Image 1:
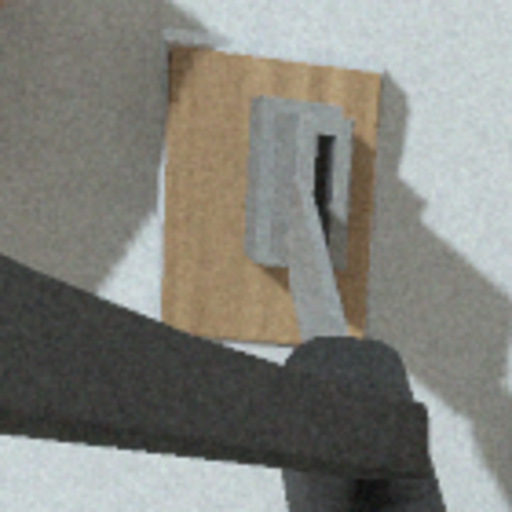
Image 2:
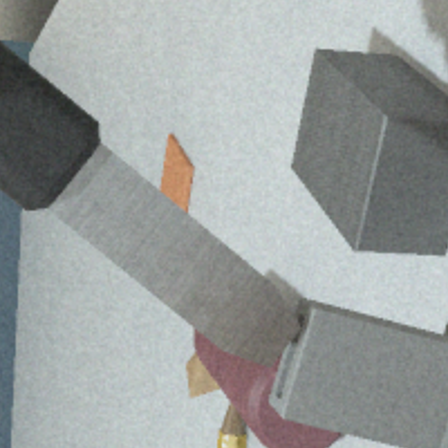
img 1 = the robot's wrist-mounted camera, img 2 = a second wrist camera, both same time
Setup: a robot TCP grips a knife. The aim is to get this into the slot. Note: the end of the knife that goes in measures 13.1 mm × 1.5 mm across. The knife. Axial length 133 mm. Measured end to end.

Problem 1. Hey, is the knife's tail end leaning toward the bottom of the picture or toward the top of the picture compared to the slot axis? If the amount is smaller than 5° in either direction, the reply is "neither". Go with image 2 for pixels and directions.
up
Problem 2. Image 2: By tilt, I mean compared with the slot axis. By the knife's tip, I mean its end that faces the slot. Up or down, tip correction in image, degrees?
Up 23.2°
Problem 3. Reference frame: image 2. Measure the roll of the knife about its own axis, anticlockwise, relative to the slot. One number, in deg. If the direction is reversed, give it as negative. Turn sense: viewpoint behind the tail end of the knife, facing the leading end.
1.0
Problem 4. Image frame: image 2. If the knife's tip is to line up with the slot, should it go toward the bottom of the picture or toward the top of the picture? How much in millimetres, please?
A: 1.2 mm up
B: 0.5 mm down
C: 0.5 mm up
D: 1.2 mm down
D
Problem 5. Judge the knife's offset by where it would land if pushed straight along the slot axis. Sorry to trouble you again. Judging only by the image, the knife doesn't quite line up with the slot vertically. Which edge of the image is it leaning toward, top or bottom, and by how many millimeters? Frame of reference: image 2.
Top, 1.2 mm
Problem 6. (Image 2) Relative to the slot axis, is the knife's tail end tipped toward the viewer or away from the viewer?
toward
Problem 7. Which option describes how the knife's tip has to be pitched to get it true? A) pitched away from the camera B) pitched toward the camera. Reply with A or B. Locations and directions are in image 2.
B
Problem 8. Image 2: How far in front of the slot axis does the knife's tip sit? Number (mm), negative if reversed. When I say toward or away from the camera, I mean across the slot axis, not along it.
4.3
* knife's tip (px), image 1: (293, 208)
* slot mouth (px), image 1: (322, 193)
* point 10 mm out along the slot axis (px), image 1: (333, 196)
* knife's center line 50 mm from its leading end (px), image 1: (345, 428)
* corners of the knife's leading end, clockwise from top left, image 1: (292, 177), (298, 177), (293, 238), (287, 237)
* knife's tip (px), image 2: (285, 347)
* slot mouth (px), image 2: (290, 356)
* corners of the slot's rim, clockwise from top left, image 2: (299, 313), (305, 317), (280, 399), (275, 394)
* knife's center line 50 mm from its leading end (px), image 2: (42, 149)
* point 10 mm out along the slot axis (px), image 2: (232, 341)
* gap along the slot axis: 3.0 mm
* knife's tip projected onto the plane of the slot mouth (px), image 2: (302, 351)
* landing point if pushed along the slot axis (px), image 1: (290, 207)
